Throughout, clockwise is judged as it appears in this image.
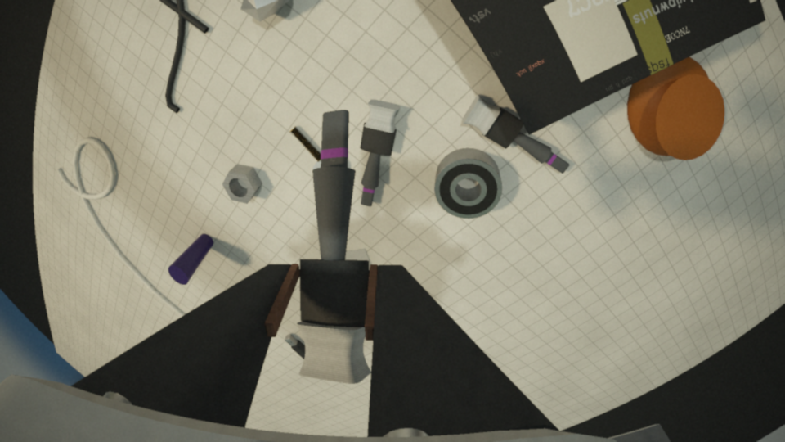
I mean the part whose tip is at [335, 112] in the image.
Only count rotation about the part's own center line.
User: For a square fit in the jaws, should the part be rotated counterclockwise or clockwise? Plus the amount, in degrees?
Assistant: clockwise, 18°
